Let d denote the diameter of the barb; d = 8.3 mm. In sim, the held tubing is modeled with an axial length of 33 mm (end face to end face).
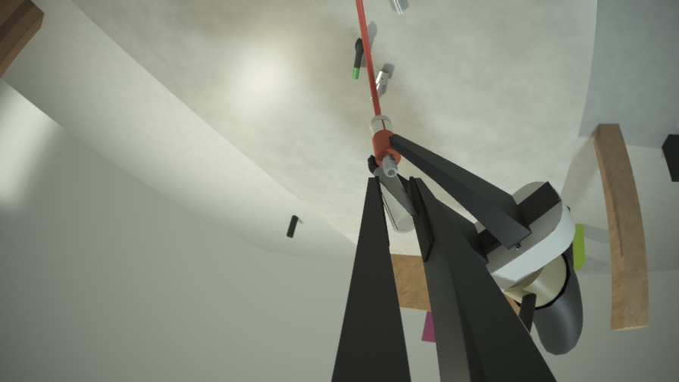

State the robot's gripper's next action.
Swing the held tubing's back end 9.9° to the left and 3.2° toward the viewer, pivoting on its leading end. Move the held tubing 0.41 cm to the right and 1.35 cm away from the viewer. Then guide it straight on.

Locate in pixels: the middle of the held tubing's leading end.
(383, 174)

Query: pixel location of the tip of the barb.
(391, 172)

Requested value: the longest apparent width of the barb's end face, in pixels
12 px

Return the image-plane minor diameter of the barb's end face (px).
9 px

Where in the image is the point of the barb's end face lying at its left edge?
(385, 173)

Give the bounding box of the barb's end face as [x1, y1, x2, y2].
[385, 167, 397, 177]

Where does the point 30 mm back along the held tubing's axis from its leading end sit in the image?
(403, 218)

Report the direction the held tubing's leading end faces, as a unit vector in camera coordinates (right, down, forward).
[-0.18, -0.65, 0.74]

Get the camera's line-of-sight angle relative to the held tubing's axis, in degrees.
42.1°

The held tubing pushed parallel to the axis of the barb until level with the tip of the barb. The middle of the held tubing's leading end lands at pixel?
(379, 154)

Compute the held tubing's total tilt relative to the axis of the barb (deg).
10.4°
